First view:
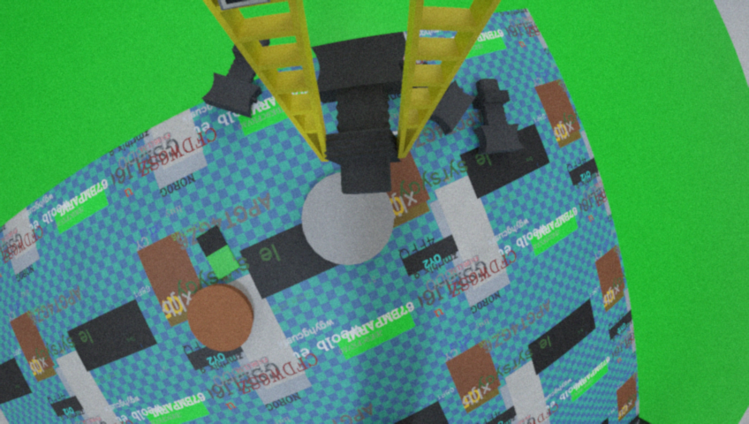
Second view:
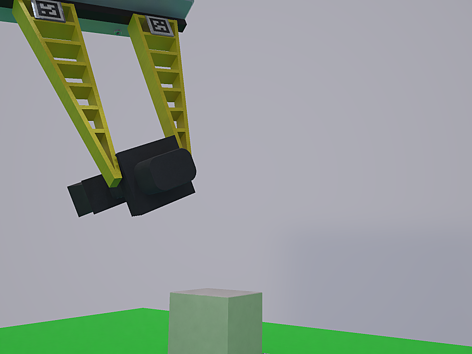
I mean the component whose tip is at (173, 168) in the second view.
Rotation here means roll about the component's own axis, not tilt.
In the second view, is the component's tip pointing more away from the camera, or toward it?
toward
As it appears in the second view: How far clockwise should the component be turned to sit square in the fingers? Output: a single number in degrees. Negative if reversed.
14.4
